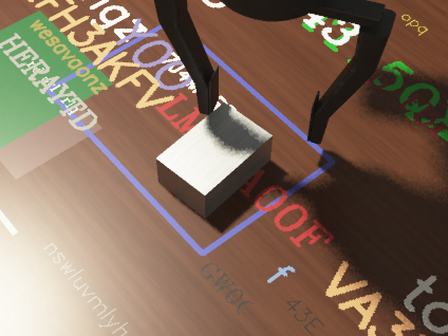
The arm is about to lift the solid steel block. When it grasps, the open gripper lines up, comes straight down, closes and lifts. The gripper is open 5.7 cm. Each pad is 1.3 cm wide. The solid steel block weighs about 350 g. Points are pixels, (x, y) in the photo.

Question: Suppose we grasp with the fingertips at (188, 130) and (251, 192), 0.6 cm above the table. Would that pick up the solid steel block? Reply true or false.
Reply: true
